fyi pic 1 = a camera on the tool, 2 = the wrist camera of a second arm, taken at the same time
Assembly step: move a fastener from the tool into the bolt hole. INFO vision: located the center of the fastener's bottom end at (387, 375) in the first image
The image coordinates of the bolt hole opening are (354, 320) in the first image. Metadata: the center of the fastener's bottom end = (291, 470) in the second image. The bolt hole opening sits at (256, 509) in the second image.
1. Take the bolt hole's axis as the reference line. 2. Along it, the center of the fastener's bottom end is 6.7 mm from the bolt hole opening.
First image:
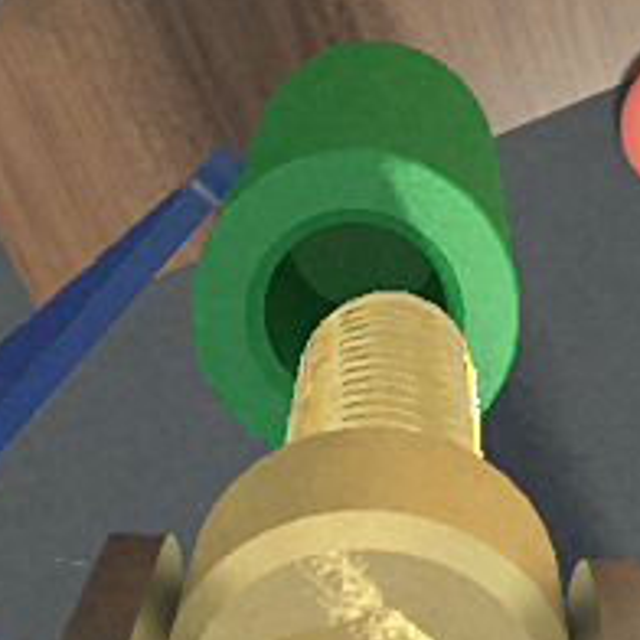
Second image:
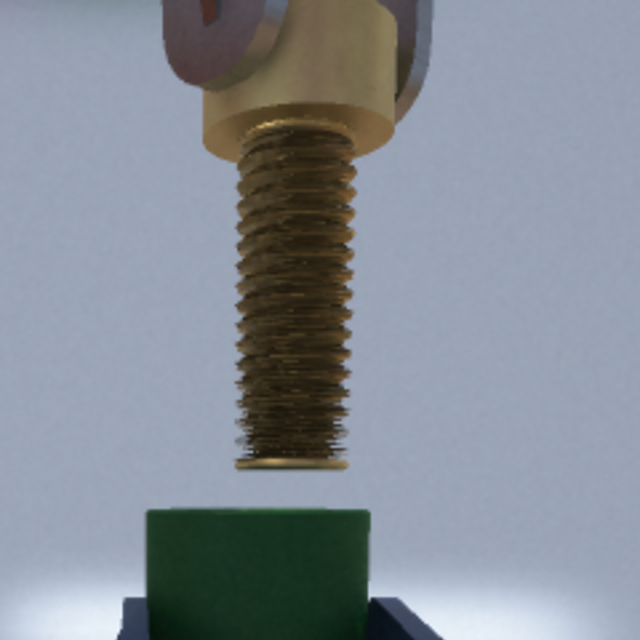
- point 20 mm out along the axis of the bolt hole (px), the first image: (346, 381)
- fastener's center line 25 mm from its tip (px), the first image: (382, 463)
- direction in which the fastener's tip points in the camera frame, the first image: [0.05, -0.53, 0.85]
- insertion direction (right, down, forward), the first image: [0.05, -0.53, 0.85]
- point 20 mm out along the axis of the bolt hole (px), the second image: (258, 390)
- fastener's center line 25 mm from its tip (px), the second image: (293, 319)
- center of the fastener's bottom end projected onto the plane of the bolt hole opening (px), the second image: (290, 509)
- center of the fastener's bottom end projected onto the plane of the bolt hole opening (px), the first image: (388, 355)
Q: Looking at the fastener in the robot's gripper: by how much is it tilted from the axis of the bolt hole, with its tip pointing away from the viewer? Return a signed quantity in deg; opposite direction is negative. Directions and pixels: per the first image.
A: 0
